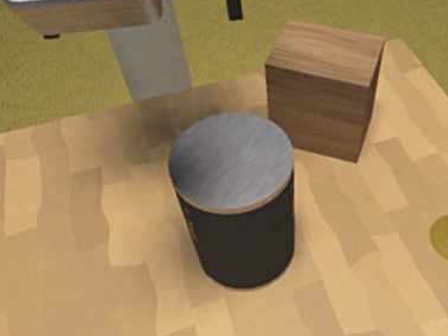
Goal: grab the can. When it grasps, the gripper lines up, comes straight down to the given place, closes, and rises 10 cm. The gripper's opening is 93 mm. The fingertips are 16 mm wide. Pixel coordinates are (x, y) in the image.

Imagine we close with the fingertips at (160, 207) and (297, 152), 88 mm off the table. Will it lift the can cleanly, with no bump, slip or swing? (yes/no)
yes
